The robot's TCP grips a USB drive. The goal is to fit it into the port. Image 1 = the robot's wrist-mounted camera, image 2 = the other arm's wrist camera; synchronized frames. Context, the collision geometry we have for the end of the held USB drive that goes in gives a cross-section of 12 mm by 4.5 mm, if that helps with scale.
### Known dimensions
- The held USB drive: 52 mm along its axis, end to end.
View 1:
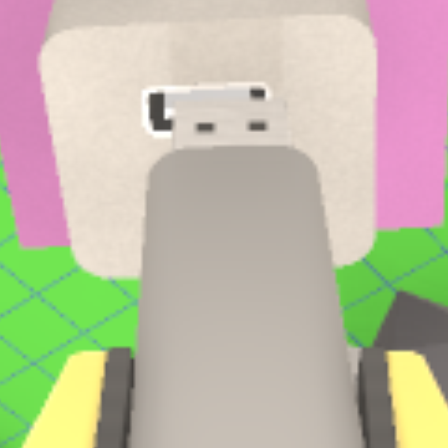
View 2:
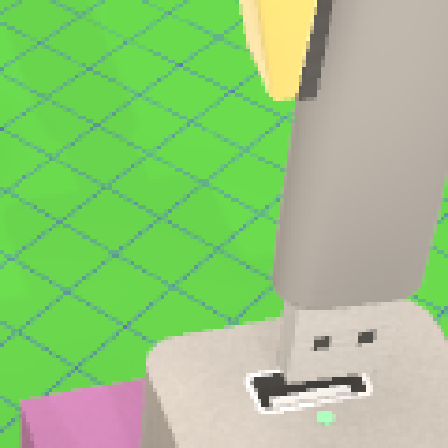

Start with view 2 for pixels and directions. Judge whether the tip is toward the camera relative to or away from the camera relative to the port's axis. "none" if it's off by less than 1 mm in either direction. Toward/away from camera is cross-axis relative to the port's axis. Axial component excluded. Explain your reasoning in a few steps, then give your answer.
View 2: tip at [330, 366], port at [308, 384]
View 1: tip at [230, 115], port at [207, 109]
Let g be the gap along the axis, d the offset away from view 2's camera, and s the offset to the right in view 2
s ≈ 2.0 mm
In view 2 it looks 2.5 mm out along the axis: 0.7 g + 0.72 d - 0.01 s = 2.5
In view 1 it looks 0.7 mm out along the axis: 0.59 g - 0.74 d + 0.32 s = 0.7
Solving: g = 2.0 mm, d = 1.5 mm
So: Away
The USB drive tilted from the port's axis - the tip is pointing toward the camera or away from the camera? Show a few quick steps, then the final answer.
Tip at [330, 366]
30 mm back along its center line: [373, 138]
If it were straight, that would be at [374, 153]
The difference has a component of 15.1 px away from the camera
At about 6.25 px/mm, that's 15.1 / 6.25 = 2.4 mm
Its back end leans asin(2.4 / 30) = 5° that way, so its tip points toward the camera
So: Toward
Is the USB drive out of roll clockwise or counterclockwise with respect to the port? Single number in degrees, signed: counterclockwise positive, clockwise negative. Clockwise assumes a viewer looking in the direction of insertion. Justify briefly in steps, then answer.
Across its tip, its midline runs from [280, 372] to [379, 359]
Matched to the port, that would run from [281, 374] to [378, 358]
So it's rolled about 3° clockwise
So: -3
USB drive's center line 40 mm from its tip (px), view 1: [243, 396]
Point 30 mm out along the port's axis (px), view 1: [202, 313]
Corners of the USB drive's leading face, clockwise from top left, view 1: [173, 99], [286, 96], [285, 132], [174, 135]
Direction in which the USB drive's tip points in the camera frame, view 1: [-0.04, -0.44, 0.90]
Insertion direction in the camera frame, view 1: [-0.02, -0.51, 0.86]
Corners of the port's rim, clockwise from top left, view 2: [249, 378], [351, 359], [368, 391], [263, 411]
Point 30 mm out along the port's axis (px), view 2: [348, 176]
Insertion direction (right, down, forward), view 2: [-0.03, 0.62, 0.79]
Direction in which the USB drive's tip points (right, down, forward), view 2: [-0.03, 0.68, 0.73]
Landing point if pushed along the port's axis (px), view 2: [327, 378]
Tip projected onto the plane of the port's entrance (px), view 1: [230, 104]
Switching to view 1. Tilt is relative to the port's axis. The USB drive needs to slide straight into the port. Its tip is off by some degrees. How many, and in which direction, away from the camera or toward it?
5 degrees, away from the camera.
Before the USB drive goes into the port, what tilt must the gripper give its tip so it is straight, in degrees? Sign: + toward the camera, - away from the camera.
+5°
